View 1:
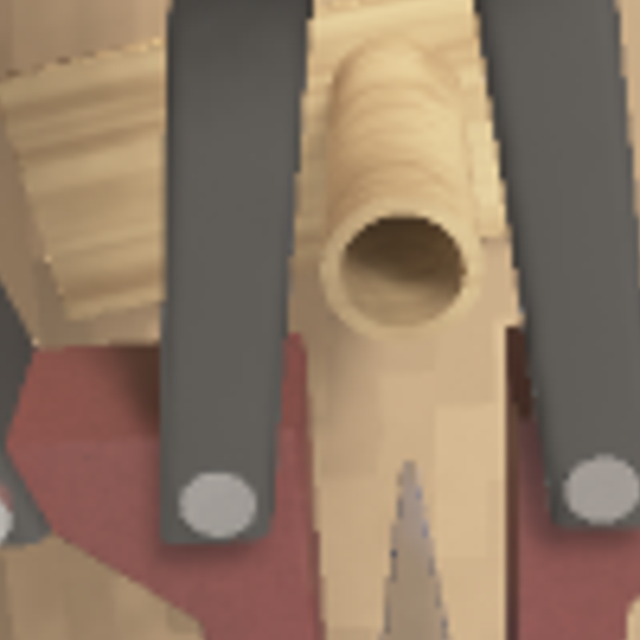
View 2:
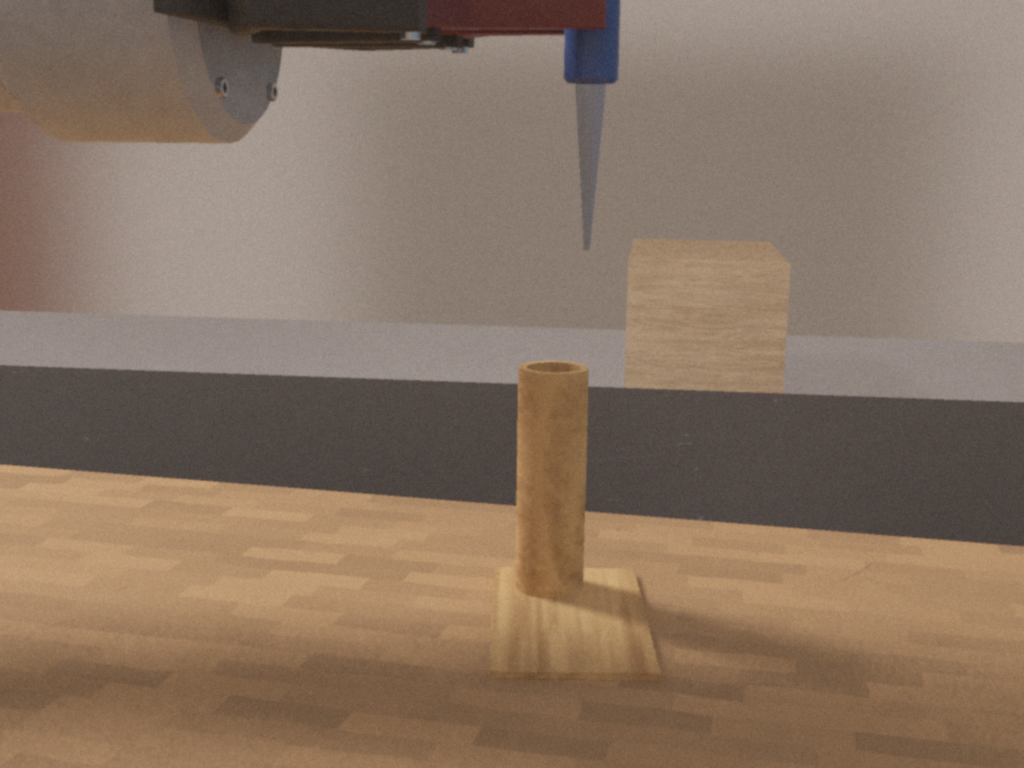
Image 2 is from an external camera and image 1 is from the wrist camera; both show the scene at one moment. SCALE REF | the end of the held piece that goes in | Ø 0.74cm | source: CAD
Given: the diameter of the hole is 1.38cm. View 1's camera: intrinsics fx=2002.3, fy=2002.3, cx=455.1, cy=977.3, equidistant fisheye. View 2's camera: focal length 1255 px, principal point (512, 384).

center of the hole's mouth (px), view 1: (402, 271)
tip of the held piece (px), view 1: (409, 467)
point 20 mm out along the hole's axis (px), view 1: (405, 353)
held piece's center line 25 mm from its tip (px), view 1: (414, 608)
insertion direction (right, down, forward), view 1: [-0.04, -0.70, 0.71]
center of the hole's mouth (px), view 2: (553, 367)
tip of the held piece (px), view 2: (586, 249)
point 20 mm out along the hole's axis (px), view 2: (555, 288)
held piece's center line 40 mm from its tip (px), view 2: (590, 82)
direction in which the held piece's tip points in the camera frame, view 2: [-0.01, 0.98, 0.20]
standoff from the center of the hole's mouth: 29.9 mm
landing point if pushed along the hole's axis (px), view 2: (583, 368)
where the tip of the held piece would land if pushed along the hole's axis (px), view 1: (404, 333)
